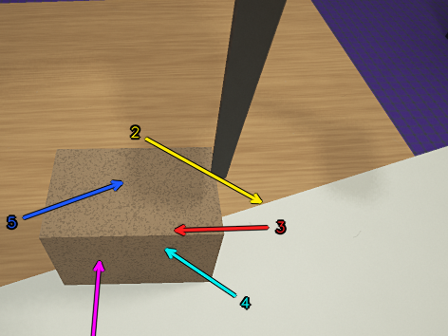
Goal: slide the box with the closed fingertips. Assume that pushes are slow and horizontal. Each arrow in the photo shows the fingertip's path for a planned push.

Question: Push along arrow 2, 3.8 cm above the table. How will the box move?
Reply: It slides, and turns clockwise by about 20° (seen from above).
